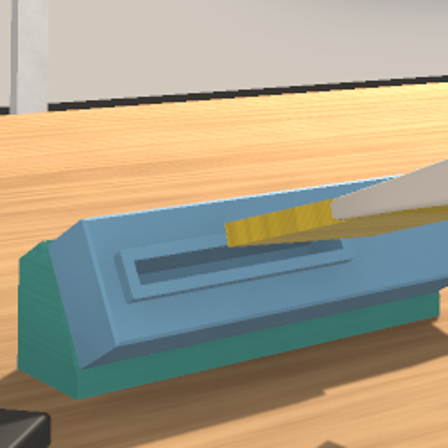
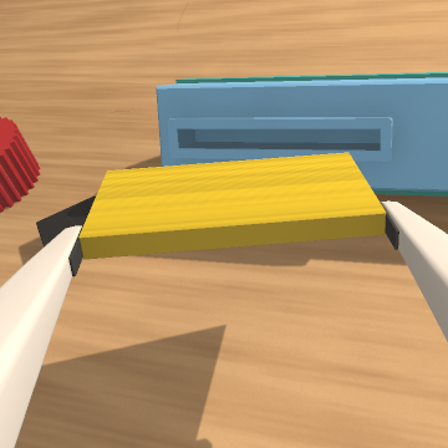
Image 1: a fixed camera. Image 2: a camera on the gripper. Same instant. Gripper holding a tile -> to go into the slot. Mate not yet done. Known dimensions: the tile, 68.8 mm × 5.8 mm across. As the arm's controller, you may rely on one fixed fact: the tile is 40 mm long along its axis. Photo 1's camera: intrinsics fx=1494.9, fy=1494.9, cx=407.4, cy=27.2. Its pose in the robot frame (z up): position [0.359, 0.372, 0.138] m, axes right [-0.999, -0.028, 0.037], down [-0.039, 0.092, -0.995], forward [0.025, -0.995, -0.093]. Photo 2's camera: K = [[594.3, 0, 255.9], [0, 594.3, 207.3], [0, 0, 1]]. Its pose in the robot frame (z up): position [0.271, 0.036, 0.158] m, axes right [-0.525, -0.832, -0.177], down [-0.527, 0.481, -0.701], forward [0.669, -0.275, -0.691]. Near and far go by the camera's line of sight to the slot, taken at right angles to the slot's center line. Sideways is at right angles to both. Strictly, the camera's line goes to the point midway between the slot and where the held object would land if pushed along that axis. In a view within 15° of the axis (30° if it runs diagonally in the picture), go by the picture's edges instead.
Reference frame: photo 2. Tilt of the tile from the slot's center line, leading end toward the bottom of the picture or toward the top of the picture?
Up
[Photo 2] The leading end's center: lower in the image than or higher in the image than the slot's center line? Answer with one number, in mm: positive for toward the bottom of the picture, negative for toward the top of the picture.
1.9
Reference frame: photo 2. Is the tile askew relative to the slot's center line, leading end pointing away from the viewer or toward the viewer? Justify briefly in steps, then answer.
Leading end at [229, 170]
30 mm back along its center line: [233, 216]
If it were straight, that would be at [188, 193]
The difference has a component of 24.0 px toward the viewer
At about 3.77 px/mm, that's 24.0 / 3.77 = 6.4 mm
Its rear end leans asin(6.4 / 30) = 12° that way, so its leading end points away from the viewer
Answer: Away
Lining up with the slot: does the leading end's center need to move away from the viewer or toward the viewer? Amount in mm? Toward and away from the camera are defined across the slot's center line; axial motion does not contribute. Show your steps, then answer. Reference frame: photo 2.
Photo 2: leading end at [229, 170], slot at [273, 139]
Photo 1: leading end at [302, 230], slot at [245, 254]
Let g be the gap along the axis, d the offset away from photo 2's camera, and s the offset downward in photo 2
s ≈ 1.9 mm
In photo 2 it looks 15.3 mm out along the axis: 0.29 g + 0.96 d - 0.02 s = 15.3
In photo 1 it looks 15.7 mm out along the axis: 0.62 g - 0.78 d + 0.13 s = 15.7
Solving: g = 32.6 mm, d = 6.1 mm
Answer: Toward, 6.1 mm
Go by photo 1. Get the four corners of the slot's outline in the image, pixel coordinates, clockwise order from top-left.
[134, 260], [337, 226], [344, 248], [141, 284]
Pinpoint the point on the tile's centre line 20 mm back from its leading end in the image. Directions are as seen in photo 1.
[367, 216]
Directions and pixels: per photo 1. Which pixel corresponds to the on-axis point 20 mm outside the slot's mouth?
[284, 228]
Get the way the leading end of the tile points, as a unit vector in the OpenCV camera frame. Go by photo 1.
[-0.86, 0.24, 0.44]
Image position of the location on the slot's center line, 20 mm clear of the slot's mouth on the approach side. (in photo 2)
[256, 148]
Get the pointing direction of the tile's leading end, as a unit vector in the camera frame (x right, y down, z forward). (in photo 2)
[-0.07, -0.42, 0.90]
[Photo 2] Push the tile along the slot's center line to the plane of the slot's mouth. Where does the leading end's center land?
[261, 152]
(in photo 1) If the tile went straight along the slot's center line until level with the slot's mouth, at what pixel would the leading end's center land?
[236, 271]
